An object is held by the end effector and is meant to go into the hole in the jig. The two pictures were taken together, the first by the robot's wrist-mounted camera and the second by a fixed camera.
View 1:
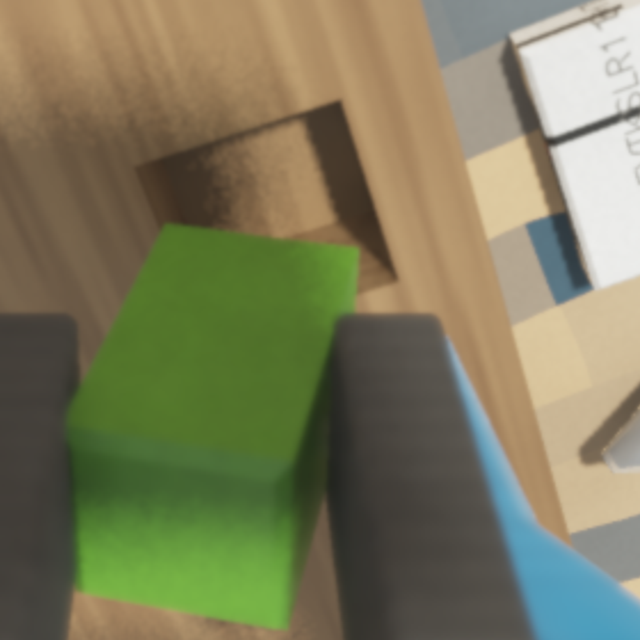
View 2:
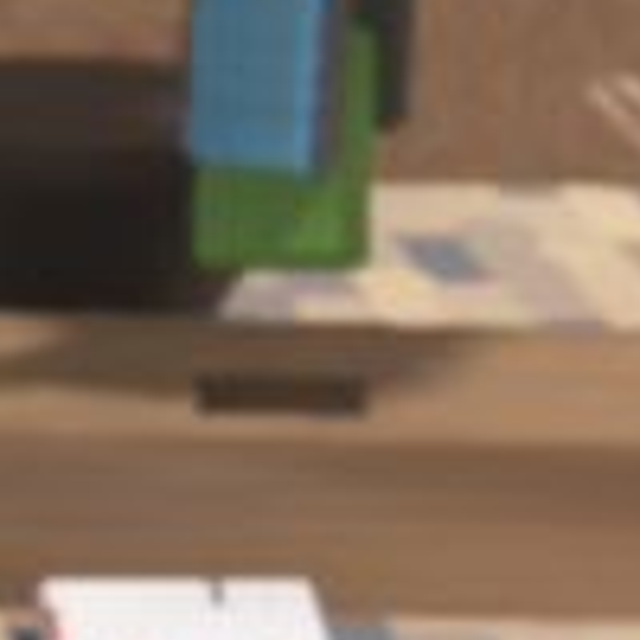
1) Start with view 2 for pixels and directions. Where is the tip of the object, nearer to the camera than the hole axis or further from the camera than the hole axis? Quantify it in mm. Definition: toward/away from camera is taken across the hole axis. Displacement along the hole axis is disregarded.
Further, 1 mm
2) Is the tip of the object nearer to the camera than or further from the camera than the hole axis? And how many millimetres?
Further, 1 mm
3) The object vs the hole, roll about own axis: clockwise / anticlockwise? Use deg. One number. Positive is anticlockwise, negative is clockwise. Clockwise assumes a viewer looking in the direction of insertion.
-19
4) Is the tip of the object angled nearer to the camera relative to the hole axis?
Yes
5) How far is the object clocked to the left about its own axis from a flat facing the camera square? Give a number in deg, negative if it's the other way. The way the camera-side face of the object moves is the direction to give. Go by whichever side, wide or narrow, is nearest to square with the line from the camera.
17
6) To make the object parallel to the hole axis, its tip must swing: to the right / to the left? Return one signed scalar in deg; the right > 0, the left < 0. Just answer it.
-1
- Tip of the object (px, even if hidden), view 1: [262, 309]
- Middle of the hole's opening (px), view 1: [269, 225]
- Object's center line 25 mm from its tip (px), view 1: [179, 526]
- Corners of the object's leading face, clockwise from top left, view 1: [181, 229], [347, 250], [340, 385], [184, 362]
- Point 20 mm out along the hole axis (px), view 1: [283, 345]
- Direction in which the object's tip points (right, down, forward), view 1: [0.25, -0.57, 0.78]
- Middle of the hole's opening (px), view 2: [280, 396]
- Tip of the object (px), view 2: [283, 268]
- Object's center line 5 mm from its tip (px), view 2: [284, 221]
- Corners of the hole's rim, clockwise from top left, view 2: [194, 375], [363, 379], [370, 418], [195, 414]
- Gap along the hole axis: 14 mm
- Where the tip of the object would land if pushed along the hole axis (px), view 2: [280, 394]
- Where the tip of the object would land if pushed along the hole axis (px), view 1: [255, 230]
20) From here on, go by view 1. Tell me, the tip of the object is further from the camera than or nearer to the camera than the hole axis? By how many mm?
0 mm
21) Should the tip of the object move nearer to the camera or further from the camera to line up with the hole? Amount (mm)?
0 mm
